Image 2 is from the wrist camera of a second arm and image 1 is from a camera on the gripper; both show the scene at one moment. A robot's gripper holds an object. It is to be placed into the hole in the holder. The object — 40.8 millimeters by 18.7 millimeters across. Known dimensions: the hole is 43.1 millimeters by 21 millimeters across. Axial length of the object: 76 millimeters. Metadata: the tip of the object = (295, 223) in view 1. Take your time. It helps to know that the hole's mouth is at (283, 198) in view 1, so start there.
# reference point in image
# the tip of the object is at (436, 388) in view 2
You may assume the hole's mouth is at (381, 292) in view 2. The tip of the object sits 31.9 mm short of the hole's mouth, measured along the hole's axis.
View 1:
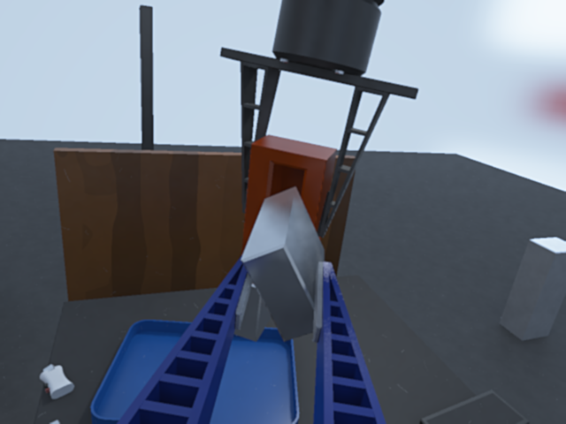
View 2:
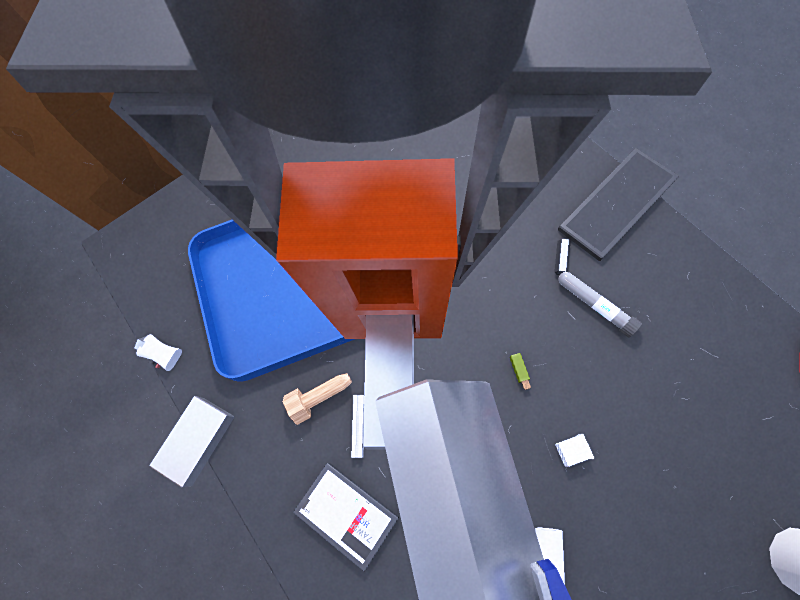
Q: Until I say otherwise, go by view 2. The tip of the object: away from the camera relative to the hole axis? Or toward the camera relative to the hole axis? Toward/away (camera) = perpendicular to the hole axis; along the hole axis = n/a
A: toward
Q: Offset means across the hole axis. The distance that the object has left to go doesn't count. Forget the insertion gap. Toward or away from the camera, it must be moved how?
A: Away from the camera
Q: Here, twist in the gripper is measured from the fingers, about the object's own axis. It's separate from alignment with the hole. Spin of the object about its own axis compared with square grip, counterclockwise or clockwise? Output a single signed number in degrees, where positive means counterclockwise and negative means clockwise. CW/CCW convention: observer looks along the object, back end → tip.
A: +32
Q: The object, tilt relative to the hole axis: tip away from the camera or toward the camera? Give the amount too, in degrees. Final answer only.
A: away, 5°
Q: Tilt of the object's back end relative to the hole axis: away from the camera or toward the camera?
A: toward
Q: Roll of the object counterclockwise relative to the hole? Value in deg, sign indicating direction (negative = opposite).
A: +32
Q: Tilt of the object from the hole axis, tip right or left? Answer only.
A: left
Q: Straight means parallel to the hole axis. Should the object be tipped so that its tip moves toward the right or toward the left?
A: Its tip should move toward the right.
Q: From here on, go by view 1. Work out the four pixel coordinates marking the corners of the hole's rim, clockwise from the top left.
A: (272, 164), (303, 171), (294, 232), (265, 224)
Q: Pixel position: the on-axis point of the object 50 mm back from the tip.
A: (288, 265)
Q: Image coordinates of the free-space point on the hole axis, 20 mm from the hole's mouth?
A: (273, 209)
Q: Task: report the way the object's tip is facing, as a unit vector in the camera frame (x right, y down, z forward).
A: [0.08, -0.35, 0.93]
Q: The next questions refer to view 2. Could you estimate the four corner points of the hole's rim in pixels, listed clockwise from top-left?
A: (339, 272), (410, 271), (413, 308), (359, 309)
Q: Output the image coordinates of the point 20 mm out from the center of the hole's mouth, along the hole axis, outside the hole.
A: (380, 351)
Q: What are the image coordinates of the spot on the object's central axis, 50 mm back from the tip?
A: (483, 563)
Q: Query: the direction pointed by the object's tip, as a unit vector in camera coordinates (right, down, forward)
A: [-0.24, -0.91, 0.34]
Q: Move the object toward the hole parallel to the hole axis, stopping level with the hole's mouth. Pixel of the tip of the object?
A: (434, 291)
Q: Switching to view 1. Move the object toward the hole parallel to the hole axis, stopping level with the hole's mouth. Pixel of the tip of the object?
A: (310, 204)
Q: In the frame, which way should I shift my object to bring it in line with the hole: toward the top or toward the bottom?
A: top
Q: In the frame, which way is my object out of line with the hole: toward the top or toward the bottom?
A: bottom
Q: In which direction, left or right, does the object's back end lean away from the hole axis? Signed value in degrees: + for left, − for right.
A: -14
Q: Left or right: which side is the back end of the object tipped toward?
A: Right
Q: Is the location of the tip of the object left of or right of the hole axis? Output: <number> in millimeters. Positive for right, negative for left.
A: +17.7
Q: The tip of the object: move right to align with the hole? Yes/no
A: no
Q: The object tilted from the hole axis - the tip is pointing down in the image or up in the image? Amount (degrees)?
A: down, 2°
